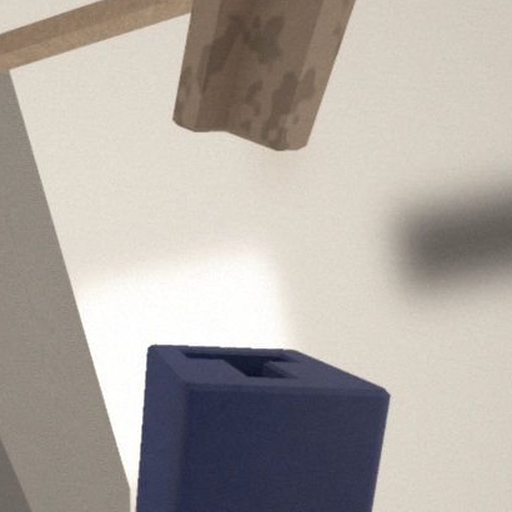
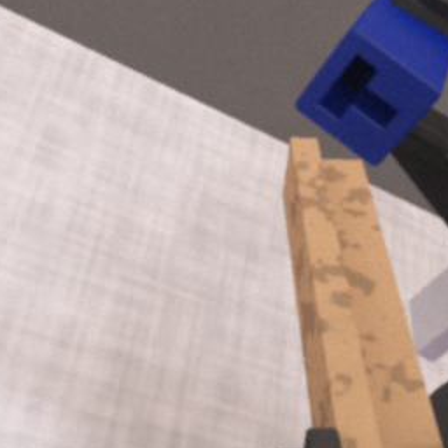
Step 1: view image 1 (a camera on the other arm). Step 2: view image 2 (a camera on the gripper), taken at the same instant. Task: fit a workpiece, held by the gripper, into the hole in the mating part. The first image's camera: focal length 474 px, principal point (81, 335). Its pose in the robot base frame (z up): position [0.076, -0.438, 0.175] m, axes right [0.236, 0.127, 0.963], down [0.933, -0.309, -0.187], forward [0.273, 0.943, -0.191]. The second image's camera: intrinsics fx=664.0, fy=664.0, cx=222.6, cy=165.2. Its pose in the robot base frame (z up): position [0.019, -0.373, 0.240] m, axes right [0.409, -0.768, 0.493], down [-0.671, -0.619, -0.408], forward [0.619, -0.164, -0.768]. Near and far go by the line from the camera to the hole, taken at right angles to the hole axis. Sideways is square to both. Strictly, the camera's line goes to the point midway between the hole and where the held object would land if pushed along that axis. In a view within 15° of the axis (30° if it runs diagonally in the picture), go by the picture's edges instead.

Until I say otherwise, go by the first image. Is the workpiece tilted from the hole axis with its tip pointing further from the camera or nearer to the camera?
Further
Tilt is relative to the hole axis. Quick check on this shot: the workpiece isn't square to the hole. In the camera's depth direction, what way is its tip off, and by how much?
Away from the camera, 24°
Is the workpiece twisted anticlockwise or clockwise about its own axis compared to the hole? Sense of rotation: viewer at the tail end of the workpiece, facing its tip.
Anticlockwise
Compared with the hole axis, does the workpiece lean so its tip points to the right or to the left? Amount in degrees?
Left, 10°
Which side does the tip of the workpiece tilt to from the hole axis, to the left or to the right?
Left
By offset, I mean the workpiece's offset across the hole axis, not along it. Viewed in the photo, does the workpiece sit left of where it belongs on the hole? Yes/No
Yes
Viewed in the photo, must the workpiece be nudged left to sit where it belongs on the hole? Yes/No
No
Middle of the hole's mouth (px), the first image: (249, 362)
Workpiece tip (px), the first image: (249, 136)
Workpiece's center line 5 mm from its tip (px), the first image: (268, 65)
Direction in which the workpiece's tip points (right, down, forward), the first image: [-0.08, 0.81, 0.58]
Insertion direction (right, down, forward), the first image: [-0.04, 0.98, 0.17]
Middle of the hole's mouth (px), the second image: (363, 100)
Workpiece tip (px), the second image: (322, 166)
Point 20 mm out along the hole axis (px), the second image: (329, 162)
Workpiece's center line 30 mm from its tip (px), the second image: (368, 387)
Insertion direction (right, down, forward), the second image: [0.38, -0.44, 0.81]
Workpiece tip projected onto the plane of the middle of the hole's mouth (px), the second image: (355, 109)
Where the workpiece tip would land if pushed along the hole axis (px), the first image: (226, 361)
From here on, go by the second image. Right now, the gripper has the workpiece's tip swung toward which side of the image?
Left
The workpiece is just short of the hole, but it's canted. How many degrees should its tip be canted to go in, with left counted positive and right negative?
-25°
